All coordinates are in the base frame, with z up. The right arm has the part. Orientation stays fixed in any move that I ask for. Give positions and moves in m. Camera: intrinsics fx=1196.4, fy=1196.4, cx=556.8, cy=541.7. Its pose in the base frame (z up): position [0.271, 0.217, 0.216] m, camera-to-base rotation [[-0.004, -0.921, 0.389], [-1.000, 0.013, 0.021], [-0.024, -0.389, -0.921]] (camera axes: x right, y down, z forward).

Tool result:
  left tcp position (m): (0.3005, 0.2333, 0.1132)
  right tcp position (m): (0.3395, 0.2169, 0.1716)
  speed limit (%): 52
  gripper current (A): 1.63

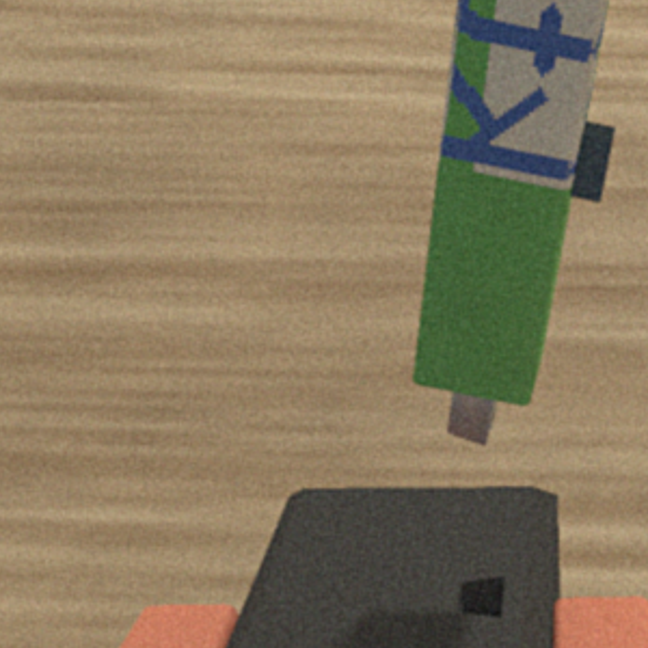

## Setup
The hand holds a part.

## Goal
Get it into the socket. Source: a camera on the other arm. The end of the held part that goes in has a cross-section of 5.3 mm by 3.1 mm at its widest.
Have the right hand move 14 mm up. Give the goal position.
(0.3395, 0.2169, 0.1856)

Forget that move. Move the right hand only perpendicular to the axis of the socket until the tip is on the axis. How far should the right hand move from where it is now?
(0.0000, 0.0001, 0.0000)
